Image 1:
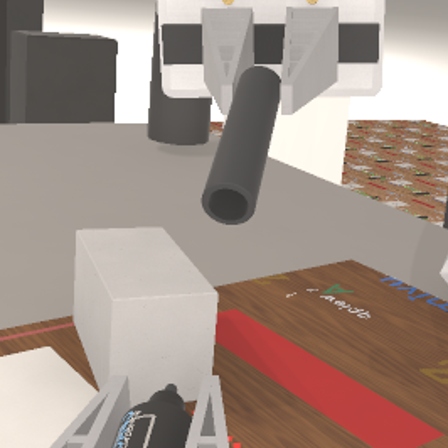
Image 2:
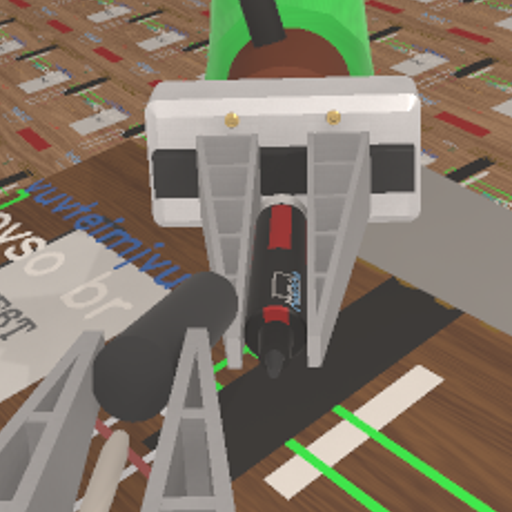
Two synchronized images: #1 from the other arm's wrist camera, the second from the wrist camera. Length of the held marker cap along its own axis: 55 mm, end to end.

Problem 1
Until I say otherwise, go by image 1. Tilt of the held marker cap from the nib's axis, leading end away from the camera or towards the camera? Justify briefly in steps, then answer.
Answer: Leading end at [228, 204]
50 mm back along its center line: [258, 94]
If it were straight, that would be at [242, 146]
The difference has a component of 57.6 px towards the camera
At about 3.35 px/mm, that's 57.6 / 3.35 = 17.2 mm
Its back end leans asin(17.2 / 50) = 20° that way, so its leading end points away from the camera
Answer: away
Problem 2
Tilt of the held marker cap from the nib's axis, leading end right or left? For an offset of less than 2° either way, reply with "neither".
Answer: neither
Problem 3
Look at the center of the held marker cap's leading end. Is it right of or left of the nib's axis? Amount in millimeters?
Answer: right, 1.6 mm
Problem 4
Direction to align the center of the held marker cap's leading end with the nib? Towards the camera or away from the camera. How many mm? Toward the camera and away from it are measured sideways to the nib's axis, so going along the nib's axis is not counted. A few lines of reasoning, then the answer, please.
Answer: Image 1: leading end at [228, 204], nib at [171, 388]
Image 2: leading end at [207, 303], nib at [273, 373]
Let g be the gap along the axis, d the offset away from image 1's camera, and s the offset to the right in image 1
s ≈ 1.6 mm
In image 1 it looks 43.2 mm out along the axis: 0.56 g - 0.83 d + 0.01 s = 43.2
In image 2 it looks -13.0 mm out along the axis: 0.57 g + 0.77 d + 0.29 s = -13.0
Solving: g = 24.4 mm, d = -35.6 mm
Answer: away, 35.6 mm
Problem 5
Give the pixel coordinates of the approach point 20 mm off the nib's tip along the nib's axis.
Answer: [184, 342]
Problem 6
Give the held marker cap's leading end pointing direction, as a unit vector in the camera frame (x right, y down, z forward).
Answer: [-0.11, 0.60, -0.79]
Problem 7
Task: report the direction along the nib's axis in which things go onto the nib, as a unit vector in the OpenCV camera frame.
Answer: [-0.02, 0.31, -0.95]
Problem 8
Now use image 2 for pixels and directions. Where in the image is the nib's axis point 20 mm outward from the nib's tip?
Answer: [270, 428]
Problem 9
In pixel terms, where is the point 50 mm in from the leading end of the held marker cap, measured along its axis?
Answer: [140, 370]
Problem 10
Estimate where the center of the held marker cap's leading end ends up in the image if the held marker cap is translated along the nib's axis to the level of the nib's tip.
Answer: [217, 245]
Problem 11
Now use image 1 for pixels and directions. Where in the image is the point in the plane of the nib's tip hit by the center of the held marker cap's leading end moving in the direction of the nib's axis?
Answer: [217, 245]
